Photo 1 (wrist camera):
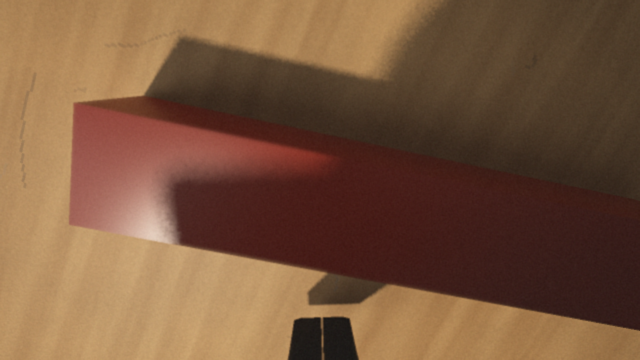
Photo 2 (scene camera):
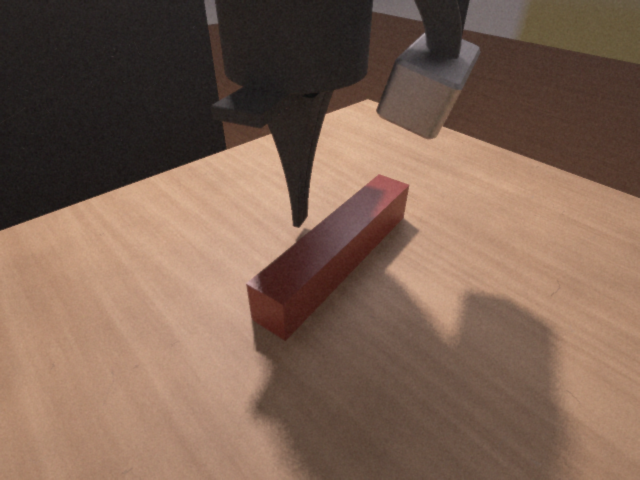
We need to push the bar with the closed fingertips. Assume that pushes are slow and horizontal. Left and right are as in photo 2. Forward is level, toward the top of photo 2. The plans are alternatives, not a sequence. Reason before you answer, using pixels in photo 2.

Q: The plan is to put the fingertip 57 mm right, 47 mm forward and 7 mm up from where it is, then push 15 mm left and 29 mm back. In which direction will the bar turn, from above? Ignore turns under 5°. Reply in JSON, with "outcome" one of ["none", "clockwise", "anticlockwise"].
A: Center of mass: [339, 244]
Path: [382, 174] to [364, 197]
Looking along the push, its line passes 6 mm right of the center of mass.
The fingertip meets that side 47° from head-on, so it slides along it, and the force ends up near the center of mass.
Answer: {"outcome": "none"}

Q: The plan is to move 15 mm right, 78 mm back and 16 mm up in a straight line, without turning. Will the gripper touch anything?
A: Path of the gripper's tip: [300, 222] to [325, 297]
Height above the table: 7 mm to 23 mm
After 30 mm, a finger hits the bar at [307, 225].
Answer: Yes

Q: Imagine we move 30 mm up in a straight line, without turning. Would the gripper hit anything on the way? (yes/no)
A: Path of the gripper's tip: [300, 222] to [299, 181]
Height above the table: 7 mm to 37 mm
Nothing is in the way.
Answer: no

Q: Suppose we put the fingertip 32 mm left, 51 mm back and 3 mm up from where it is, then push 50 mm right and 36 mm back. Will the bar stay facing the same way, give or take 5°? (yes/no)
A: Center of mass: [339, 244]
Path: [235, 275] to [333, 332]
Looking along the push, its line passes 51 mm right of the center of mass.
Pushing on the right turns it counterclockwise.
Answer: no

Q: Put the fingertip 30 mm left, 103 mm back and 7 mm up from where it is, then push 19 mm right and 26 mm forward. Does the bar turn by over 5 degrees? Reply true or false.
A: Center of mass: [339, 244]
Path: [218, 356] to [270, 308]
The line of the push goes through the center of mass.
That leaves almost no lever to turn it.
Answer: false
